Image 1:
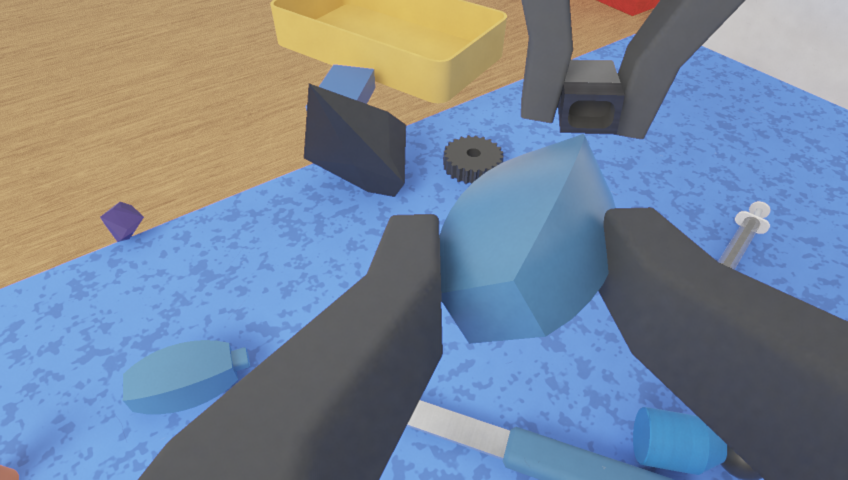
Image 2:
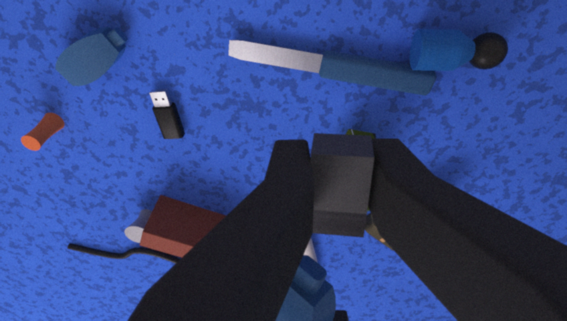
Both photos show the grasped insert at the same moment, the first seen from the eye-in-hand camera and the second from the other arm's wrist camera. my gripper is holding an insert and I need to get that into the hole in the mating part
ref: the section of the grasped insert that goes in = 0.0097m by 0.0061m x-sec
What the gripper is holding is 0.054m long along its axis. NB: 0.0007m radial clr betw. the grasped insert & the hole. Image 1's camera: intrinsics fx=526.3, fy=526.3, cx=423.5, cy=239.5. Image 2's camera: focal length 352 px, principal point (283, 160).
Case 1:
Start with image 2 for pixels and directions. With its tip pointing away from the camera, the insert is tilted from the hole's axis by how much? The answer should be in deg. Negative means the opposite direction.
-0.6
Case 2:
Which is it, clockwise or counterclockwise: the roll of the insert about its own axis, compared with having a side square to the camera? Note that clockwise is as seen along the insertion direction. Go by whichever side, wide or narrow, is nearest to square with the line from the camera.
Counterclockwise
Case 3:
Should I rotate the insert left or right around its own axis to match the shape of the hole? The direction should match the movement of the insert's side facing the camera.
Right
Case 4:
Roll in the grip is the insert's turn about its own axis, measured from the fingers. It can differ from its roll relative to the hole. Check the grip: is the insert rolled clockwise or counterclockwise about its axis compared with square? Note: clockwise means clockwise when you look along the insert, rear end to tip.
Counterclockwise
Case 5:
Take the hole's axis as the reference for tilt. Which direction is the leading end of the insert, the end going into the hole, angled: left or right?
right
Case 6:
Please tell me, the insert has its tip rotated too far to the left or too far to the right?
Too far to the right.
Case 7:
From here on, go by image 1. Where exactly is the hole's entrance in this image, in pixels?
(591, 114)
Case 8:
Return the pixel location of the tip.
(569, 151)
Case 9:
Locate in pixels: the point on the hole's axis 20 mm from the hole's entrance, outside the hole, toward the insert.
(598, 154)
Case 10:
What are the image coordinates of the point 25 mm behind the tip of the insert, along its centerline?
(539, 212)
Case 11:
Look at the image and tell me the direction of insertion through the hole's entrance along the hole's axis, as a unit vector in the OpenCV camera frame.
[0.16, -0.62, 0.77]
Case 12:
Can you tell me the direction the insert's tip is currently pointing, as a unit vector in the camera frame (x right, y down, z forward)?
[0.42, -0.58, 0.70]
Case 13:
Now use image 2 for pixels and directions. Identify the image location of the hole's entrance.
(336, 221)
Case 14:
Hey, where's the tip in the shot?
(311, 267)
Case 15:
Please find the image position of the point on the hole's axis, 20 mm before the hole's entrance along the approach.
(332, 272)
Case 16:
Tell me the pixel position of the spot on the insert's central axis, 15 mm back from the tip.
(298, 296)
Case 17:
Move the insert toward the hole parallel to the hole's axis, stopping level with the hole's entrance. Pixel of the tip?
(313, 219)
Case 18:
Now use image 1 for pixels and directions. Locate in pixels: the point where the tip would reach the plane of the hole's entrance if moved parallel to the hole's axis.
(565, 115)
